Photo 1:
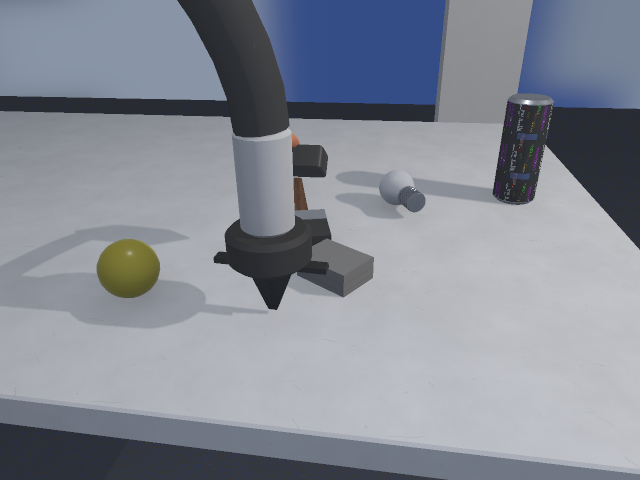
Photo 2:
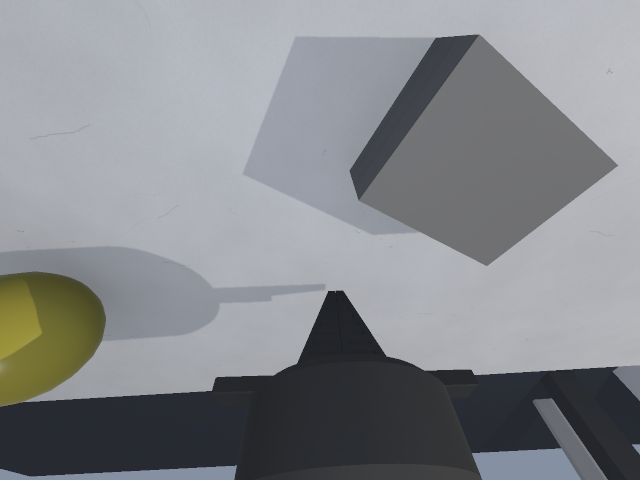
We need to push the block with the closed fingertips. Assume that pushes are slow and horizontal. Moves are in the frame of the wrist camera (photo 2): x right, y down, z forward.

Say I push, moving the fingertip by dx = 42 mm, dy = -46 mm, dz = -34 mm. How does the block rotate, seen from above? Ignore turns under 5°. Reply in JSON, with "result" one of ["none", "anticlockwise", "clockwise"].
{"result": "anticlockwise"}
